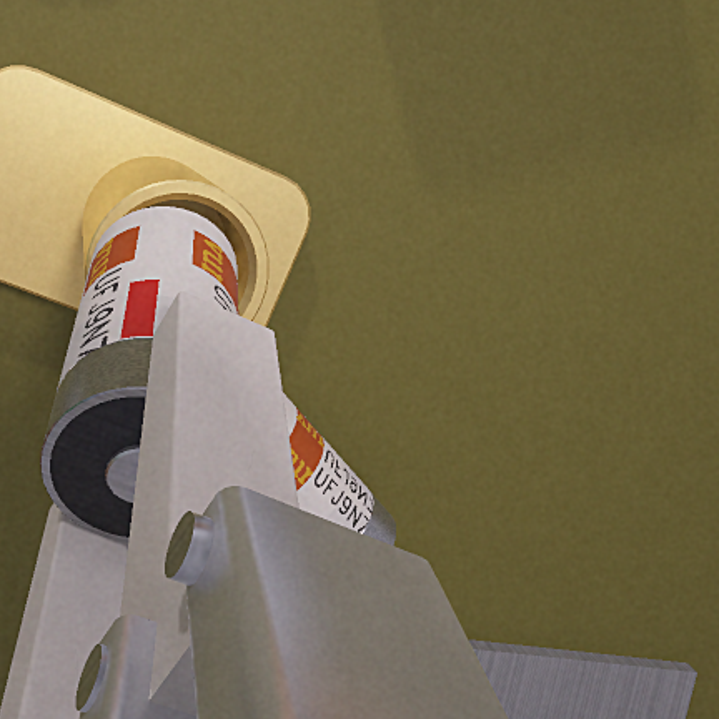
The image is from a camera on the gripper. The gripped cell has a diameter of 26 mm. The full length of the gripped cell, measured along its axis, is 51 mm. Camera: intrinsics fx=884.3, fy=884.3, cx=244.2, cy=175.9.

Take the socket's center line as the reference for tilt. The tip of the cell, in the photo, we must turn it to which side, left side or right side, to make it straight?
left
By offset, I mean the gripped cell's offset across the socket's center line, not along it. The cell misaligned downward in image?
No
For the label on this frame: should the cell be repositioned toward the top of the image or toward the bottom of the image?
Bottom
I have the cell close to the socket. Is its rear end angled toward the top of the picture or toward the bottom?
Bottom
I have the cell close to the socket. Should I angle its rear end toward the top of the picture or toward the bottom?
Top
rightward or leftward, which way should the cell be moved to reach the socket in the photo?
rightward
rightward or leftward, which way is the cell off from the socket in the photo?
leftward
